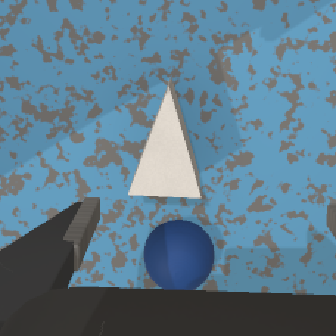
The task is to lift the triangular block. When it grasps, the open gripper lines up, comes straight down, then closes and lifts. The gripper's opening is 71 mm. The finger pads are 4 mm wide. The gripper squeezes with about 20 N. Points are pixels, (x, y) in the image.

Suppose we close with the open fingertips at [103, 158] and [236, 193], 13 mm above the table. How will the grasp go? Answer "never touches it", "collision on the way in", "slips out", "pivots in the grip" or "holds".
holds
